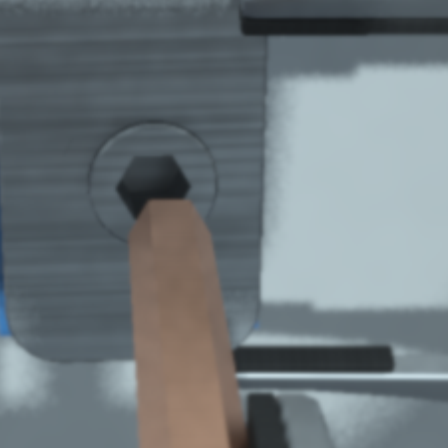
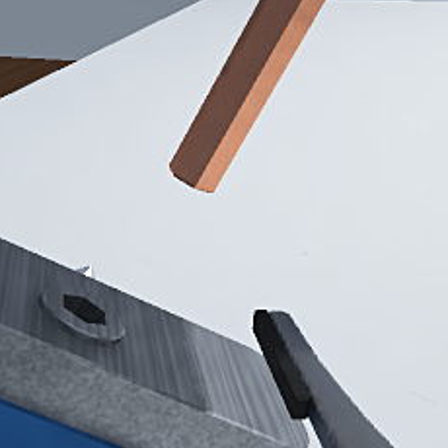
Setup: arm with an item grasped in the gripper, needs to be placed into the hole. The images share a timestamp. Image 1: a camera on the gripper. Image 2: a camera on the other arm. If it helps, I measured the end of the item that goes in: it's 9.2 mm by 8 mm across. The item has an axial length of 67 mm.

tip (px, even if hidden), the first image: [169, 232]
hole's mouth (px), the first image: [153, 187]
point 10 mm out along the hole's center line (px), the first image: [158, 214]
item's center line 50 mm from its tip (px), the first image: [193, 444]
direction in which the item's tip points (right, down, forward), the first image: [0.02, -0.42, 0.91]
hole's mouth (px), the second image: [84, 309]
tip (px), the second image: [189, 181]
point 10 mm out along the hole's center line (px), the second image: [109, 265]
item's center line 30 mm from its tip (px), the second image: [284, 14]
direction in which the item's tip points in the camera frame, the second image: [-0.43, 0.82, 0.37]
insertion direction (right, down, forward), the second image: [-0.43, 0.81, 0.41]
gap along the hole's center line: 29.8 mm
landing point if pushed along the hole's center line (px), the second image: [109, 319]
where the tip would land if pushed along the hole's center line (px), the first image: [151, 149]

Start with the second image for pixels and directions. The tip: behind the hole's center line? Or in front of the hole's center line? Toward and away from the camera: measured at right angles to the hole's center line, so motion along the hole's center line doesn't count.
behind

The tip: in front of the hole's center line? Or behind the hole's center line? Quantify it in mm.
behind, 1.6 mm

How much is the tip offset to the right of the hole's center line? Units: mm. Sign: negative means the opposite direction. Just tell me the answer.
4.9

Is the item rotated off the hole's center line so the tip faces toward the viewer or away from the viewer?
toward

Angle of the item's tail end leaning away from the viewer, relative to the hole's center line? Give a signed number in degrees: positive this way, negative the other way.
2

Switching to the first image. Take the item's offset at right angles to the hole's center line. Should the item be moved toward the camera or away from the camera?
away from the camera
